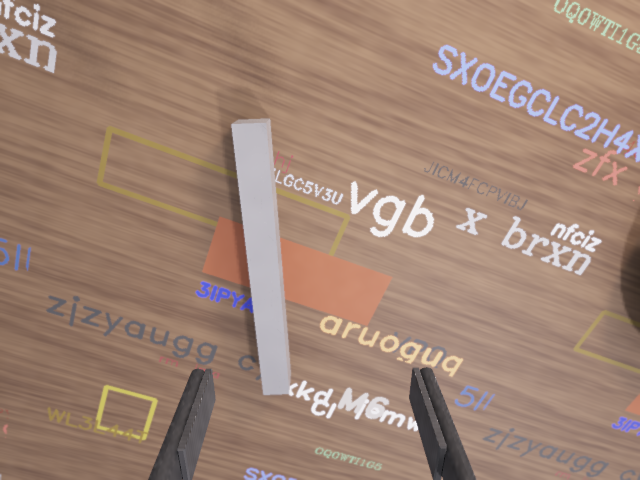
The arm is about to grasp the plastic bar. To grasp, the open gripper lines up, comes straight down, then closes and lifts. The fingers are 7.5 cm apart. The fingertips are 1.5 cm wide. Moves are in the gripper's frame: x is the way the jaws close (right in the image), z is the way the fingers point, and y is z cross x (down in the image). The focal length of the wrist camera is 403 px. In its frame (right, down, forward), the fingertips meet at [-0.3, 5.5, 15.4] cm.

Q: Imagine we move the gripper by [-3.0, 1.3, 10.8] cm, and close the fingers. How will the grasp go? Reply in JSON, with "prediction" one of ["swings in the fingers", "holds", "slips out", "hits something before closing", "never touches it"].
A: {"prediction": "never touches it"}

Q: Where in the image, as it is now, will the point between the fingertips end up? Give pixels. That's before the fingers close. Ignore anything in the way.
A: [266, 278]

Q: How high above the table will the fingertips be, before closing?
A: 2.6 cm

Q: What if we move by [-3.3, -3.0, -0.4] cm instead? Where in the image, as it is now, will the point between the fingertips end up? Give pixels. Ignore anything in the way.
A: [216, 324]

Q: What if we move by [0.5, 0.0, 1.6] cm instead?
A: [324, 355]

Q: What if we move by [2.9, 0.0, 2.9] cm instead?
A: [377, 337]

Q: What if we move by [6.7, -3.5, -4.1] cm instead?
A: [572, 386]

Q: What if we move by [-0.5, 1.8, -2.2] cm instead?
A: [297, 468]

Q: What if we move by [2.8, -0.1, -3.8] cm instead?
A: [408, 472]

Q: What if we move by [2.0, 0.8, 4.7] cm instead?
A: [353, 327]
